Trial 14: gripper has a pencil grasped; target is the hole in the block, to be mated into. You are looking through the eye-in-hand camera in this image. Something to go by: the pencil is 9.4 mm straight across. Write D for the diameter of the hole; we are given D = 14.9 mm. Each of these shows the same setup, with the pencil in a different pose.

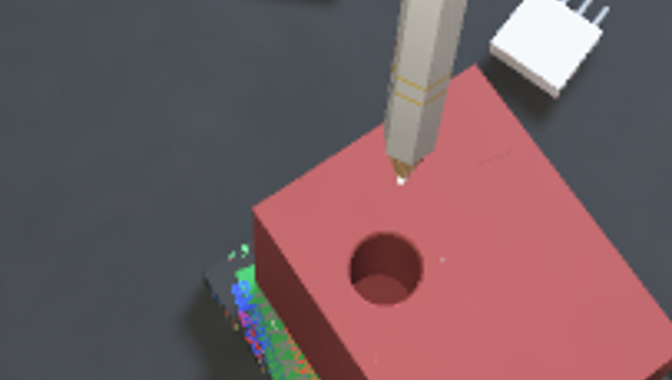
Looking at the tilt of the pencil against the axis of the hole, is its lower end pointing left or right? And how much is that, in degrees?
0°
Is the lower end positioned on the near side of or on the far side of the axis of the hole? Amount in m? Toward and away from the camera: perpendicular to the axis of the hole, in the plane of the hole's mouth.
0.0000 m
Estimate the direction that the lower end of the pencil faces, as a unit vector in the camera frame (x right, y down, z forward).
[-0.12, 0.52, 0.85]

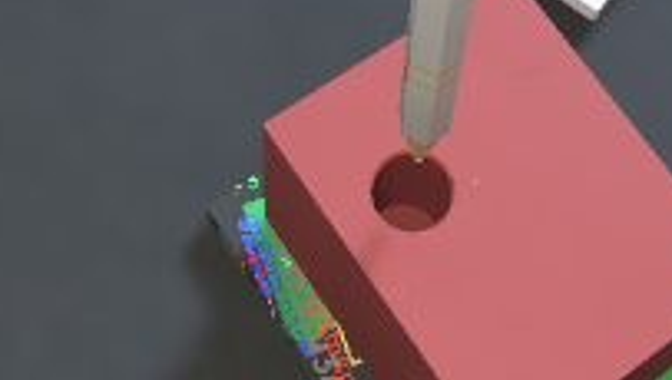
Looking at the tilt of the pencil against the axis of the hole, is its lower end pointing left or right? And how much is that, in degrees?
right, 1°
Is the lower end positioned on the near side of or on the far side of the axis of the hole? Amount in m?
far side, 0.0037 m
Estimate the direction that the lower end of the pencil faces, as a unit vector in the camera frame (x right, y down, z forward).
[-0.10, 0.49, 0.86]

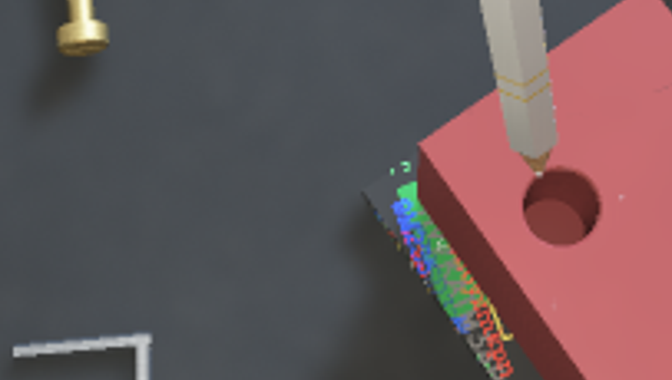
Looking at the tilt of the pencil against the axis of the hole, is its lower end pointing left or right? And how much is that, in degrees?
right, 7°
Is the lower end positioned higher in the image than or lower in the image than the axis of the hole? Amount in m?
higher, 0.0006 m
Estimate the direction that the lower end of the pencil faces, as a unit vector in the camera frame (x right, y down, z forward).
[0.06, 0.51, 0.86]

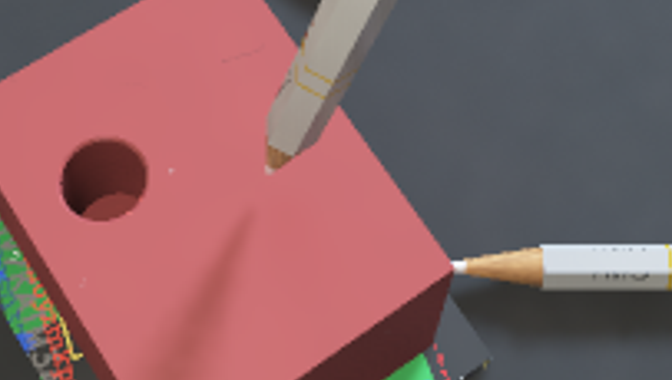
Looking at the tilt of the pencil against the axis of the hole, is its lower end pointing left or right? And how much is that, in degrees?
left, 10°
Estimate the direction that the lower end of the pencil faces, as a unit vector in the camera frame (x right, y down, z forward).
[-0.29, 0.50, 0.81]

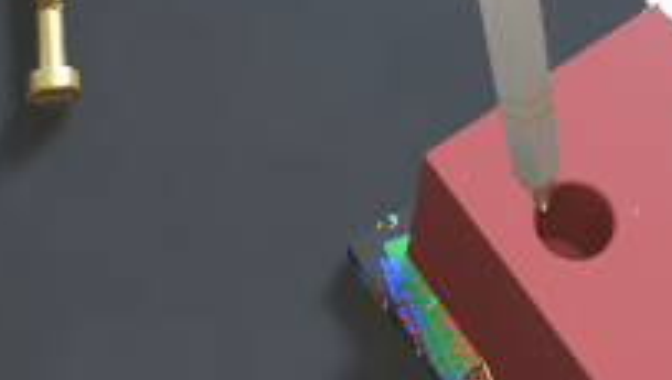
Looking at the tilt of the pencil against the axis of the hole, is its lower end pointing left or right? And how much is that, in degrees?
right, 10°
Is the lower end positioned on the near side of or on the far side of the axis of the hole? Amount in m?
near side, 0.0043 m
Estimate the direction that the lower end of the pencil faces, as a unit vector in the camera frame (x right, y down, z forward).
[0.06, 0.55, 0.83]

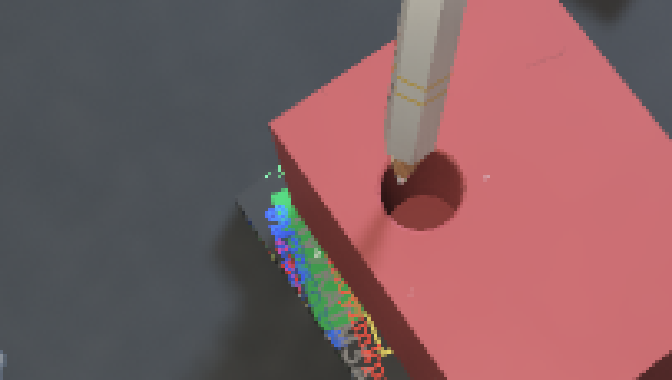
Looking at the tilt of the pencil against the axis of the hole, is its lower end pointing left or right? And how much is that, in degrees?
left, 5°
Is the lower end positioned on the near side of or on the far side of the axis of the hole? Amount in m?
far side, 0.0016 m
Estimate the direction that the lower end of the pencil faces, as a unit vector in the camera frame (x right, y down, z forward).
[-0.12, 0.52, 0.85]

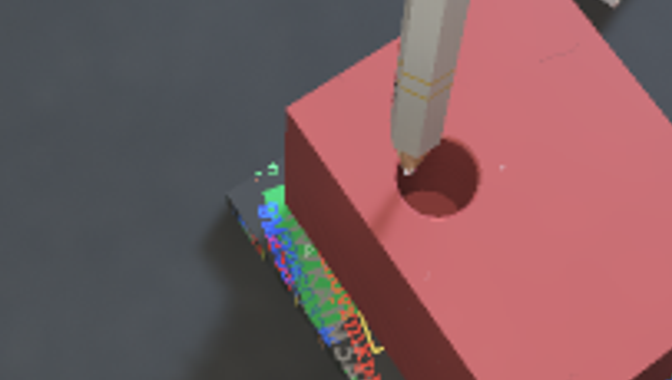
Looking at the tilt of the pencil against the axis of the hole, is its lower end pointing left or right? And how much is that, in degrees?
0°
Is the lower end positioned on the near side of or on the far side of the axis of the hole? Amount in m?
near side, 0.0010 m
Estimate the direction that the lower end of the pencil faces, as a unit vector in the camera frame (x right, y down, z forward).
[-0.12, 0.51, 0.85]
